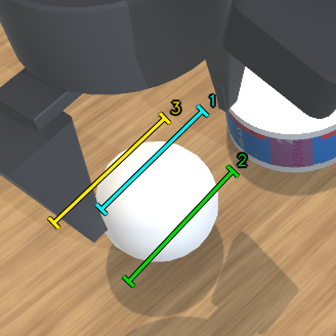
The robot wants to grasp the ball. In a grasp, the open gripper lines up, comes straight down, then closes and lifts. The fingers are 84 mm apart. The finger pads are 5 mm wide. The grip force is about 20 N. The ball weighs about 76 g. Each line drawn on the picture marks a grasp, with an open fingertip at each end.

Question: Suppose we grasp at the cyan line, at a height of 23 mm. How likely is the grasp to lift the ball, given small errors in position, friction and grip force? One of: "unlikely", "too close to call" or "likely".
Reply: unlikely
